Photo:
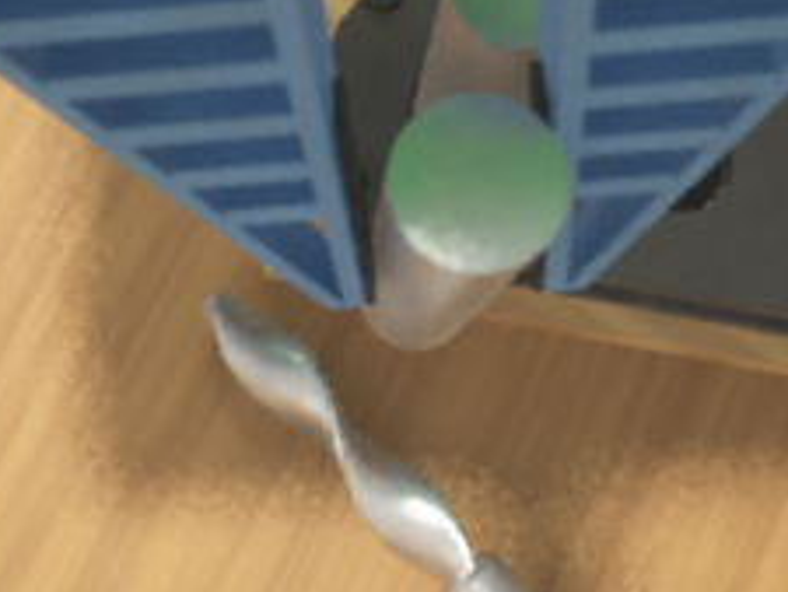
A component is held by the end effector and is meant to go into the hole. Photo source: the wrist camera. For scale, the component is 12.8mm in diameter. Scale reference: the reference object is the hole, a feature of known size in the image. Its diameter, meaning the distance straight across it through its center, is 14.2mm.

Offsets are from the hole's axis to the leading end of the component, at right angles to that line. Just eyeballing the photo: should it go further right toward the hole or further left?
It should go further right.

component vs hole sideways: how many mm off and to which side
33.8 mm, left

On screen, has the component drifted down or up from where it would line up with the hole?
Down
